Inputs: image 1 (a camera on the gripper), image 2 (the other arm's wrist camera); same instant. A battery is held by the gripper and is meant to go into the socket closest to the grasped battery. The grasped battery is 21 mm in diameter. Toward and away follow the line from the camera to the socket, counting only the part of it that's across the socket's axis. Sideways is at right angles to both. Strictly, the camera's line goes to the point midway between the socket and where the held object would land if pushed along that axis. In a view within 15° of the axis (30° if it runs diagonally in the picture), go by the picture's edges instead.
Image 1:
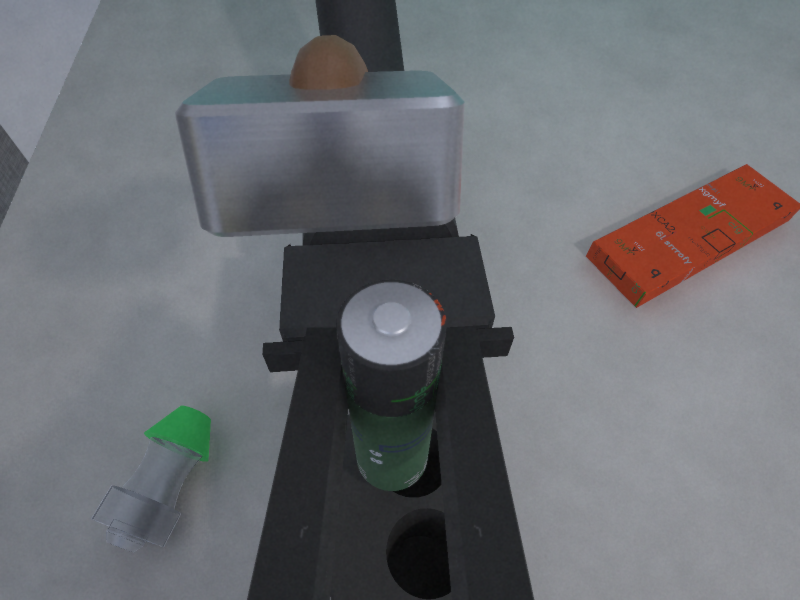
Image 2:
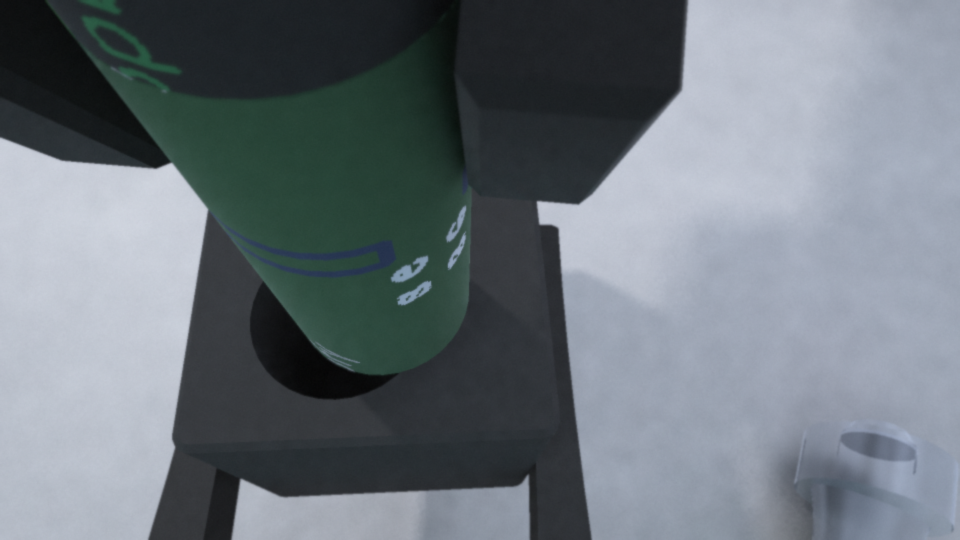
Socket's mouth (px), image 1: (412, 458)
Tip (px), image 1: (392, 455)
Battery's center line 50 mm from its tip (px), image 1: (391, 372)
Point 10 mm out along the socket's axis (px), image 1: (414, 447)
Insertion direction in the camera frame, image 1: [-0.01, 0.56, 0.83]
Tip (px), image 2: (383, 291)
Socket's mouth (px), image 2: (339, 312)
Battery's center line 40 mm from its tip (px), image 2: (311, 66)
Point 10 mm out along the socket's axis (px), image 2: (324, 280)
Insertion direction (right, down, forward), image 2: [-0.01, 0.44, 0.90]
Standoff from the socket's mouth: 6.1 mm
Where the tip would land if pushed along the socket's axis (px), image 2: (388, 310)
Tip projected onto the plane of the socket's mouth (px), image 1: (392, 461)
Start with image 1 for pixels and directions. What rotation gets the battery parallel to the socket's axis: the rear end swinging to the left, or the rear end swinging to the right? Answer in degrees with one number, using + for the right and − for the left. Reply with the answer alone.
0
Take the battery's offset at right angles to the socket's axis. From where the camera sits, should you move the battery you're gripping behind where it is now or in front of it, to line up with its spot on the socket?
Behind
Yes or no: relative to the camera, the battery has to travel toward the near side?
No
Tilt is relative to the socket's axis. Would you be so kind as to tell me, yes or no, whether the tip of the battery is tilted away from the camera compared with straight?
No
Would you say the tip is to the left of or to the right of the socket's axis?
Left
